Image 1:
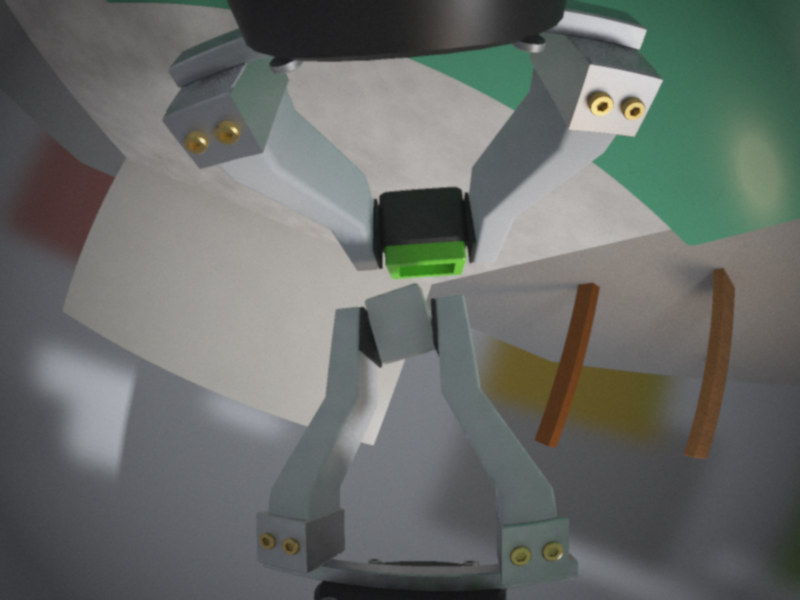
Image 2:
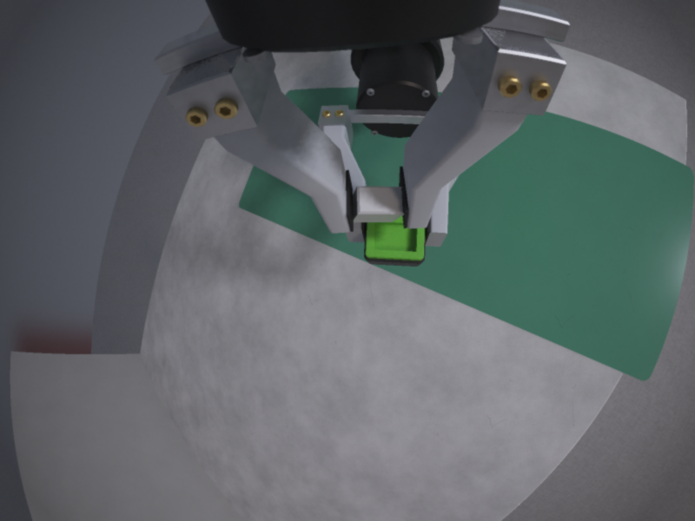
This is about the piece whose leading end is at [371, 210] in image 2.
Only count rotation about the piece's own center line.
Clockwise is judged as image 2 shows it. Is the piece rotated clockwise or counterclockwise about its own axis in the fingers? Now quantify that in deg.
2 deg clockwise
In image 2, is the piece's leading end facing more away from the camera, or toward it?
Away
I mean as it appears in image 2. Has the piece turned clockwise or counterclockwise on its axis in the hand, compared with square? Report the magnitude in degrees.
2 deg clockwise
